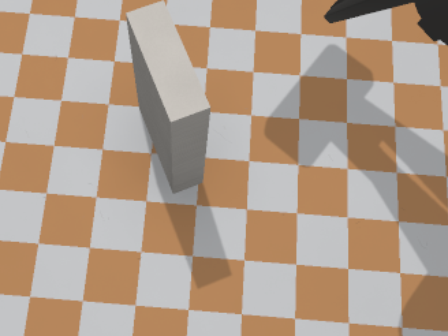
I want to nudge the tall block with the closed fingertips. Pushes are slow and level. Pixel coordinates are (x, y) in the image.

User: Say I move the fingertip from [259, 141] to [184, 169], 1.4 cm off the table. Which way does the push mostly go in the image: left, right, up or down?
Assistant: left

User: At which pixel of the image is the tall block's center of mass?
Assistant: [168, 108]

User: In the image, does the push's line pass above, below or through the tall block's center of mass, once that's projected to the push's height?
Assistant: Below it

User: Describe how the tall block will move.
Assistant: It slides, and turns clockwise by about 25° (seen from above).
